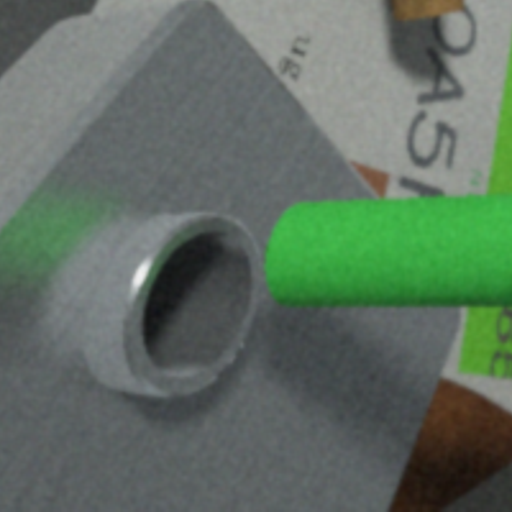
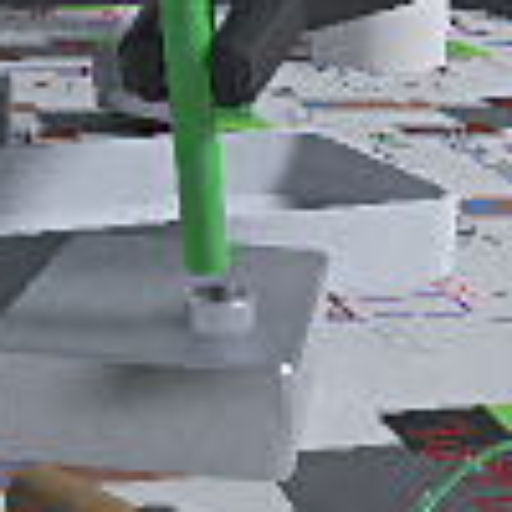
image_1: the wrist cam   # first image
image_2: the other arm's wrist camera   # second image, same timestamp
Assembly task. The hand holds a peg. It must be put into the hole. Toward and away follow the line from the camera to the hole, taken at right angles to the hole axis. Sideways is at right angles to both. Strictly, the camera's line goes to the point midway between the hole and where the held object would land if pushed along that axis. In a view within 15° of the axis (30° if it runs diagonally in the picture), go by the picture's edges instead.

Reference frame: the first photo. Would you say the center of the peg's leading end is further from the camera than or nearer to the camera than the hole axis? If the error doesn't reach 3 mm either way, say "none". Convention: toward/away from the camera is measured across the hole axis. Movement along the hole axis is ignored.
Further

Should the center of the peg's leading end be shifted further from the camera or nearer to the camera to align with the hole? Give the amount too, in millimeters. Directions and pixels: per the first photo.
Nearer, 4 mm

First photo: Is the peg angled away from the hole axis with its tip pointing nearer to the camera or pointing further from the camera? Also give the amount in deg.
Nearer, 8°

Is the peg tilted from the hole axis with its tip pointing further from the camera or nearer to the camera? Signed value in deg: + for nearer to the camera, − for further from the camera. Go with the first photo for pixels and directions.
8

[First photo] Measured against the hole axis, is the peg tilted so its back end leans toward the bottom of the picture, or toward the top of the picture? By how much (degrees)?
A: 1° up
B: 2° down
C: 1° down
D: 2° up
D

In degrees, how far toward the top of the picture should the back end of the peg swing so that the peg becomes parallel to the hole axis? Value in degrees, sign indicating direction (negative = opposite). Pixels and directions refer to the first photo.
-2
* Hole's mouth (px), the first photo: (200, 301)
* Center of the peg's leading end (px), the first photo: (285, 253)
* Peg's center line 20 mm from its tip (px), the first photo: (472, 249)
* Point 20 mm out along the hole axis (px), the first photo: (363, 311)
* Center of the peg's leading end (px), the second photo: (207, 272)
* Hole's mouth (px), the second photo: (217, 292)
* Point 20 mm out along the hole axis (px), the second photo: (221, 191)
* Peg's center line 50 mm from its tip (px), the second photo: (184, 8)
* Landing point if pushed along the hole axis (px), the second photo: (206, 299)
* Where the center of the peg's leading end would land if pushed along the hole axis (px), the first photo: (244, 252)

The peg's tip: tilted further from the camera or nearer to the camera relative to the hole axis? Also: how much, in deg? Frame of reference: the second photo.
Further, 5°

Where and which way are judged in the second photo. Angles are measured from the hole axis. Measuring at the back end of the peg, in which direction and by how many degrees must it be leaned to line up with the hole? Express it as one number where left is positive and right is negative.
-6°
